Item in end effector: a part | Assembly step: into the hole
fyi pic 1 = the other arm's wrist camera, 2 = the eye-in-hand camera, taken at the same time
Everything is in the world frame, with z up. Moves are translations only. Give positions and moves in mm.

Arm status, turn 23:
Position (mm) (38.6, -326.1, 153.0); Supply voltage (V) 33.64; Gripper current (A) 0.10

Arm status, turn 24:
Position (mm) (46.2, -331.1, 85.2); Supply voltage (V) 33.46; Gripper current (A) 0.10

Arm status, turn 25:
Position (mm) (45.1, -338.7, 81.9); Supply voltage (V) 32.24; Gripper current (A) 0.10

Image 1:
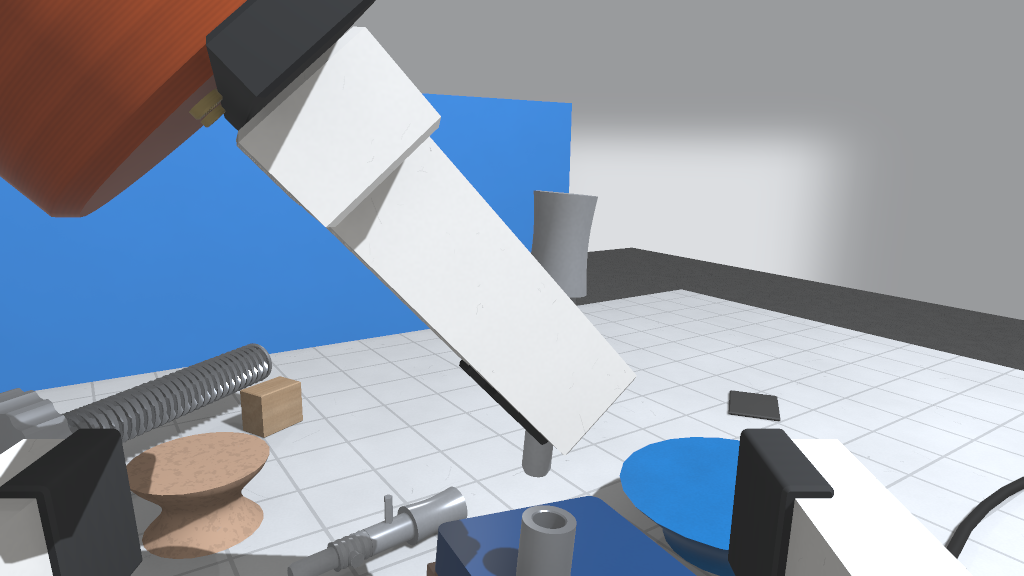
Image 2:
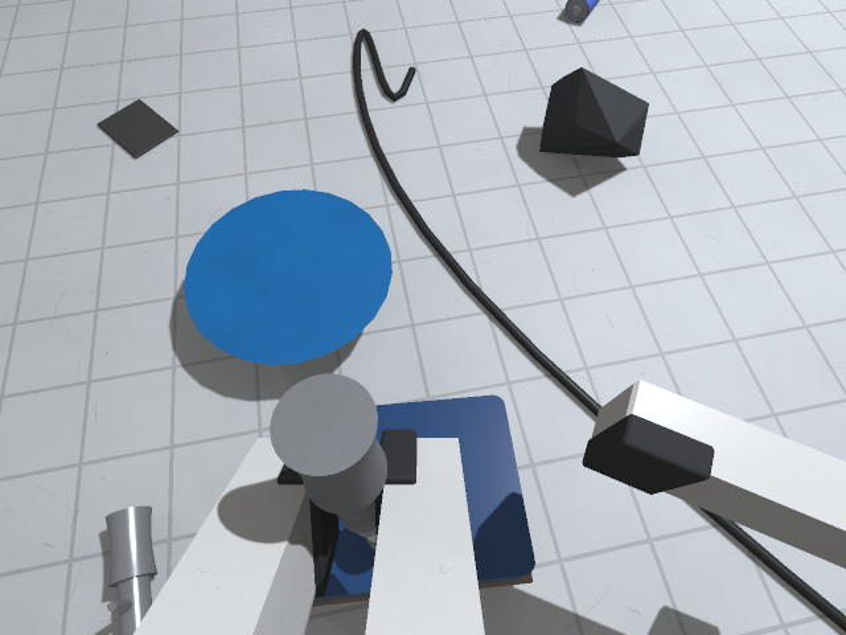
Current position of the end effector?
(45.1, -338.7, 81.9)

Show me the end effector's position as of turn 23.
(38.6, -326.1, 153.0)
